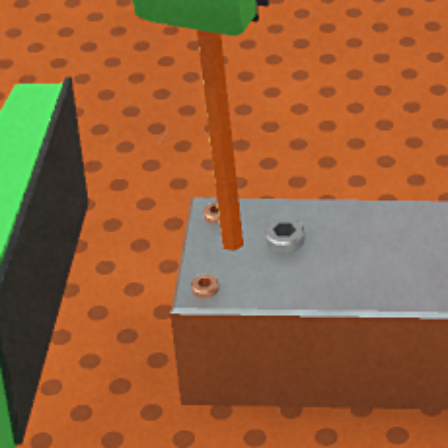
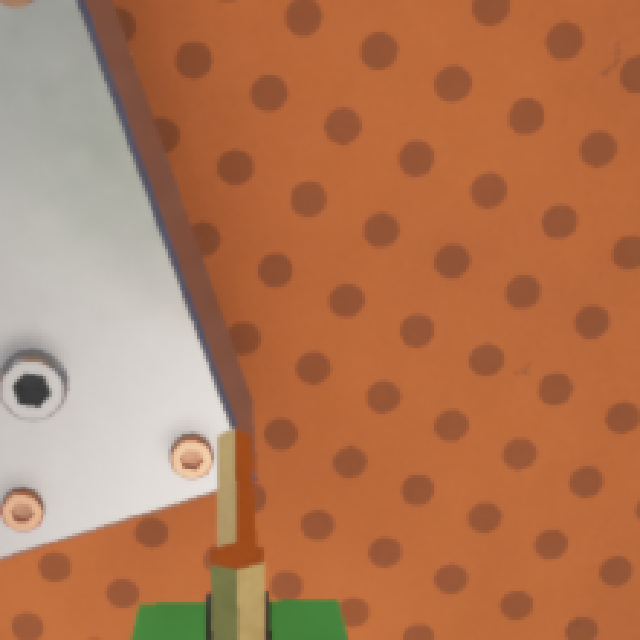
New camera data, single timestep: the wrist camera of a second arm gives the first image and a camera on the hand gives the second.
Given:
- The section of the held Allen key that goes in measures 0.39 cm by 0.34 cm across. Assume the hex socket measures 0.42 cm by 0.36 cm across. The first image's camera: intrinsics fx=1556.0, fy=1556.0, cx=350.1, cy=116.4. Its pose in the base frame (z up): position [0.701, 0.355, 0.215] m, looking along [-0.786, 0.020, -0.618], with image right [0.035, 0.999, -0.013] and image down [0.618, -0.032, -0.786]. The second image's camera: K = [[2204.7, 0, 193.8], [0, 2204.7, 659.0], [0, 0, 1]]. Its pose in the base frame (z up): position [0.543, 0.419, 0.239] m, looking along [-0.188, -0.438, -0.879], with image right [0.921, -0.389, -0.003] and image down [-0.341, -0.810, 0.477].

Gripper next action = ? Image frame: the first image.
Twist the held Allen key 17° counterclockwise, as seen from its rear end. Move the held Allen key 9.0 mm right and 18.6 mm farther from the camera. Then guide it straight in.
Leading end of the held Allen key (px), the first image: (232, 244)
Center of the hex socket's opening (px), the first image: (284, 229)
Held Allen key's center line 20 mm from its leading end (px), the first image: (221, 148)
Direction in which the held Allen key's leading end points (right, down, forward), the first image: [0.04, 0.79, 0.61]
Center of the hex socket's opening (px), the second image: (31, 390)
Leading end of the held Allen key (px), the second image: (234, 444)
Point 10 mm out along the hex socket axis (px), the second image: (25, 427)
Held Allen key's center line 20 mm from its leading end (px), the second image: (236, 537)
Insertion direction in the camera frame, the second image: [0.00, -0.48, 0.88]
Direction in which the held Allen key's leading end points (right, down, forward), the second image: [0.01, -0.50, 0.87]
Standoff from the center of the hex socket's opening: 14.5 mm
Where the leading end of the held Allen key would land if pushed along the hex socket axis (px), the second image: (232, 389)
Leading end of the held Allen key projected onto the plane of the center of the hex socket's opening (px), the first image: (237, 307)

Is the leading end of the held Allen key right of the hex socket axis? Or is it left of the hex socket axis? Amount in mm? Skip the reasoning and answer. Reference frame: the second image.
20.6 mm right

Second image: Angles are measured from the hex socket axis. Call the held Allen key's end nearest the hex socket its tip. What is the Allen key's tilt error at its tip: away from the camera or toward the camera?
The tip is off by 2° toward the camera.
